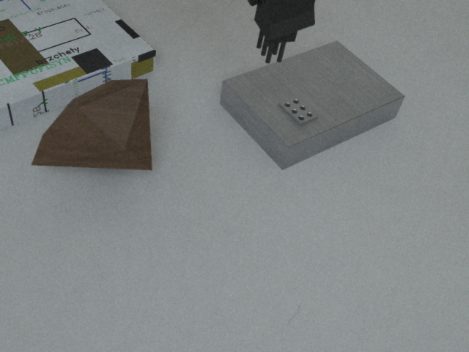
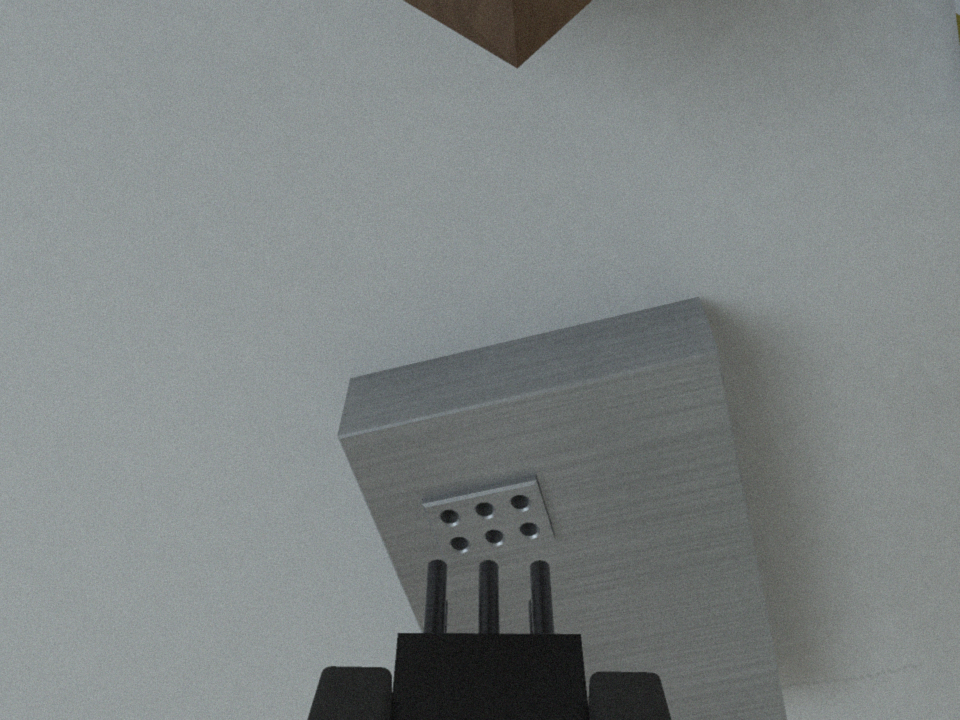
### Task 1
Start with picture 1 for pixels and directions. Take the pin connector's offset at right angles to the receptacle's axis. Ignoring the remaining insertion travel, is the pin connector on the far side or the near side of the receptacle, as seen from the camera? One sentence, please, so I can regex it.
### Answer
It is on the near side.
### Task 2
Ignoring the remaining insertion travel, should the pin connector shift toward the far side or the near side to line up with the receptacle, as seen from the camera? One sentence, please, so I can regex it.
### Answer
It should shift toward the far side.
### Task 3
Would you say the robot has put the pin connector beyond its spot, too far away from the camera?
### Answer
No
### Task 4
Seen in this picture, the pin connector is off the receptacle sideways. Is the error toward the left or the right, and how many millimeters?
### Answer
Toward the left, 18.2 mm
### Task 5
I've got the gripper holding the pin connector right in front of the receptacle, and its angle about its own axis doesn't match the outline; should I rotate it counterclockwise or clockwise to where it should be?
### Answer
Rotate it 16° counterclockwise.
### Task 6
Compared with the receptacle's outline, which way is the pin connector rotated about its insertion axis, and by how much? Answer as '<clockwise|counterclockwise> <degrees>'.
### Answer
clockwise 16
